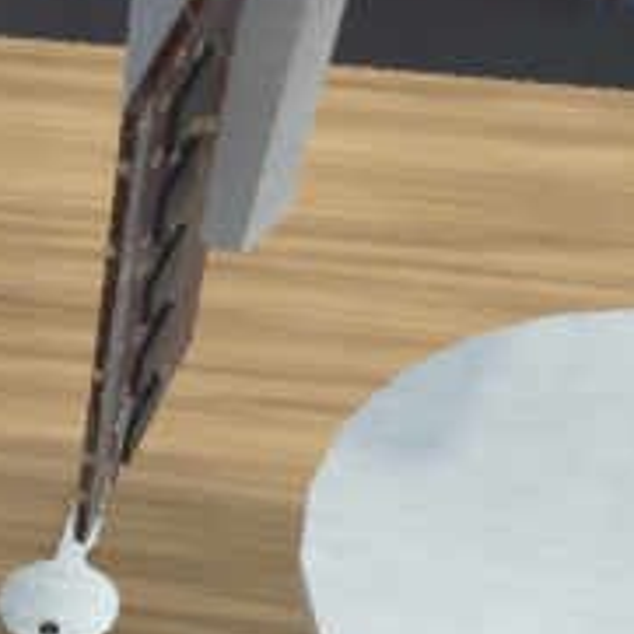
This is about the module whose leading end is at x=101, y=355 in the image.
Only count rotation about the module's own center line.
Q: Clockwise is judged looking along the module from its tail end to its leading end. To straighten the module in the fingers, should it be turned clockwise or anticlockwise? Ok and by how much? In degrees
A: Clockwise, 8 deg
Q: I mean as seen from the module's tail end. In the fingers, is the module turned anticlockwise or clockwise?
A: Anticlockwise
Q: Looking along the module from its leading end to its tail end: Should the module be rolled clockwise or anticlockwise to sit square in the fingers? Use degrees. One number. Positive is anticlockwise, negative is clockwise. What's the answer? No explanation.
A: +8
